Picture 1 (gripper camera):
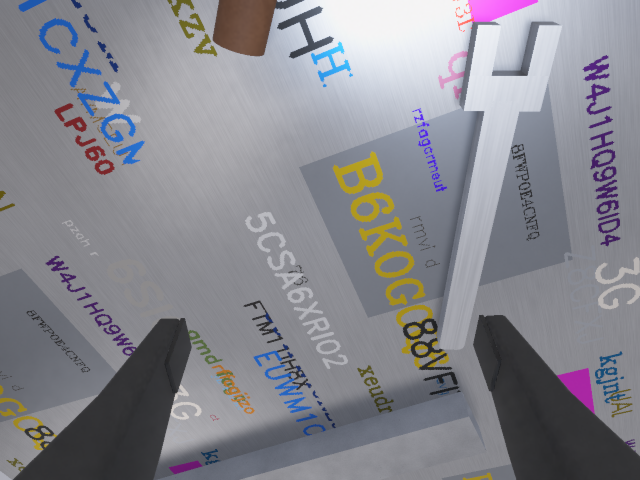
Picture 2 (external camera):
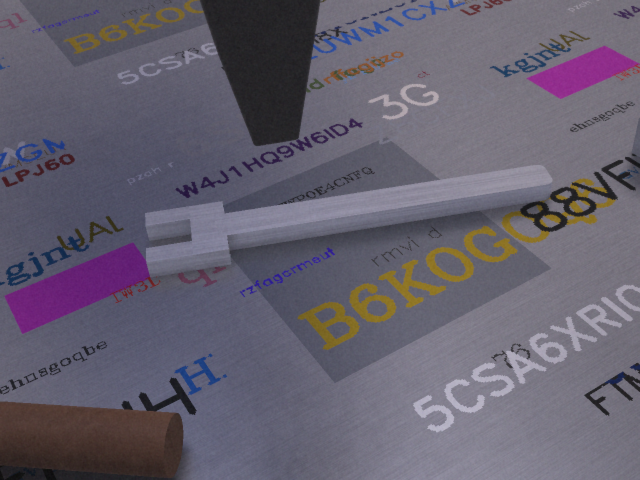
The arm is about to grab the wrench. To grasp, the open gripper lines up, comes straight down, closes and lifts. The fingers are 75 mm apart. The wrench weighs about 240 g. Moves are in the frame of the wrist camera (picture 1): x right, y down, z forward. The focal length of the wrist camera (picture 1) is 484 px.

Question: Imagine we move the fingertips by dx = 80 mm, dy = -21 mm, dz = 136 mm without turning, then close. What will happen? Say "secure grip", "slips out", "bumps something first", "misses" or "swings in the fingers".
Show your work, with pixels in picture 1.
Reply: Open fingertips: (404, 246) and (543, 245)
Their height above the table: 6 mm
Way in: clear.
The fingers overlap it by 3 mm from their tips.
Width at the pads: 15 mm
Once gripped, the pads press on it head-on.
Weight: about 240 g
Center of mass: (479, 201), 27 mm horizontally from the middle of where it's gripped
The pads can hold that.
Answer: secure grip
